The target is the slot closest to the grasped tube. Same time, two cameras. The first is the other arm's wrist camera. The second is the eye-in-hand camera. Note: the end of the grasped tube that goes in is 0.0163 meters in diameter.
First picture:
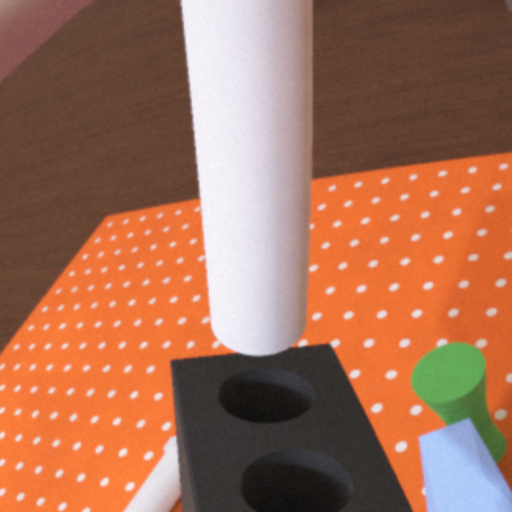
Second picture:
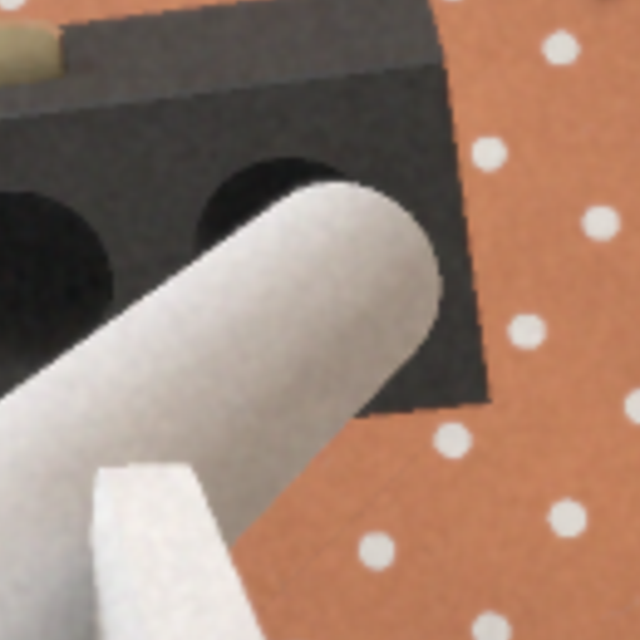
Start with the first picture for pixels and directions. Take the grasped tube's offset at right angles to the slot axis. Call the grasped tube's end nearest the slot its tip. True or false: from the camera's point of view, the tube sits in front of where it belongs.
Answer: False
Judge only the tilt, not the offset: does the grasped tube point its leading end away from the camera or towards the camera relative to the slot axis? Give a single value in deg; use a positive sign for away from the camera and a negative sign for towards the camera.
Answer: 16
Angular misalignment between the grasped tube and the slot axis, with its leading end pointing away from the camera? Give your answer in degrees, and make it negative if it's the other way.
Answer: 16
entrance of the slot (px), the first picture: (266, 394)
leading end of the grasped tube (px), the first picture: (259, 324)
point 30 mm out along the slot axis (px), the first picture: (264, 234)
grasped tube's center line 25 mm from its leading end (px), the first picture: (256, 206)
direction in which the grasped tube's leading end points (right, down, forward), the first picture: [0.11, 0.64, 0.76]
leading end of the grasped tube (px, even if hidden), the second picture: (345, 277)
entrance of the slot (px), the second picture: (290, 252)
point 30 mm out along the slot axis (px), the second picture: (285, 353)
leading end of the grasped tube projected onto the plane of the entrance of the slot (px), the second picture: (344, 242)
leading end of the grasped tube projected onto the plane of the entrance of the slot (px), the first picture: (259, 380)
